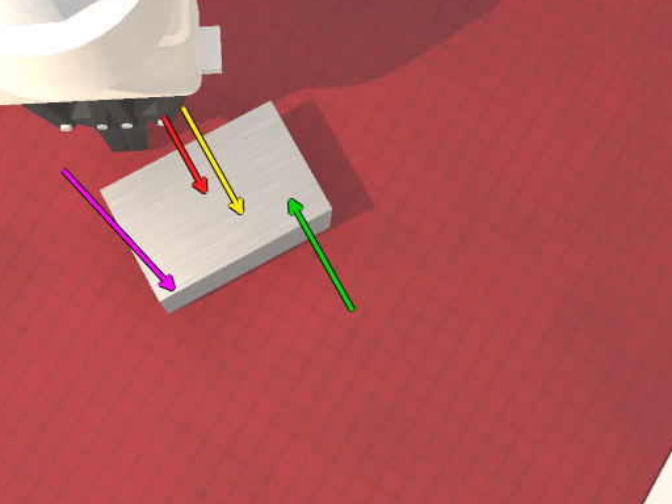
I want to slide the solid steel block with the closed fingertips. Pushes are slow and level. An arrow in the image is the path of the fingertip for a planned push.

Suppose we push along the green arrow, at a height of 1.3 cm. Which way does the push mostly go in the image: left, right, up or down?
up

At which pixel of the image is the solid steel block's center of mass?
(218, 209)

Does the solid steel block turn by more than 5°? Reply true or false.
true
